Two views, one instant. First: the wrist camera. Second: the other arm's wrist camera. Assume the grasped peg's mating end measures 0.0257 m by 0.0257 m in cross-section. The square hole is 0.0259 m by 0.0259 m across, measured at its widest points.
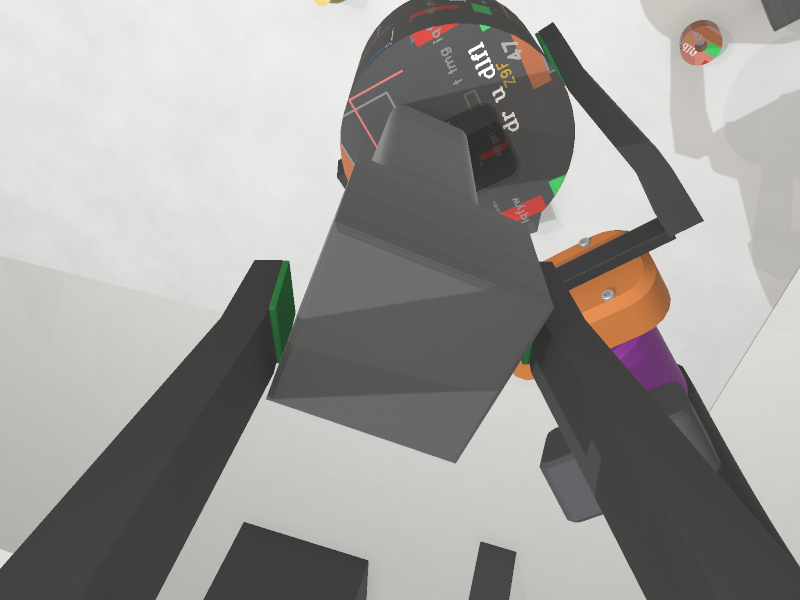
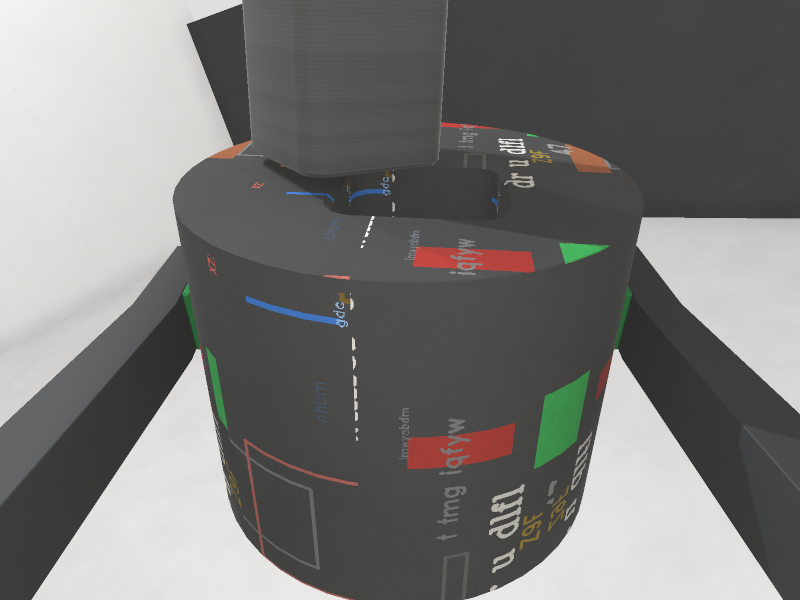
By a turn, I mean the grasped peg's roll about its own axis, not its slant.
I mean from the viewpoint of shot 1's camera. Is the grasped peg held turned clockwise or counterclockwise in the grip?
Clockwise
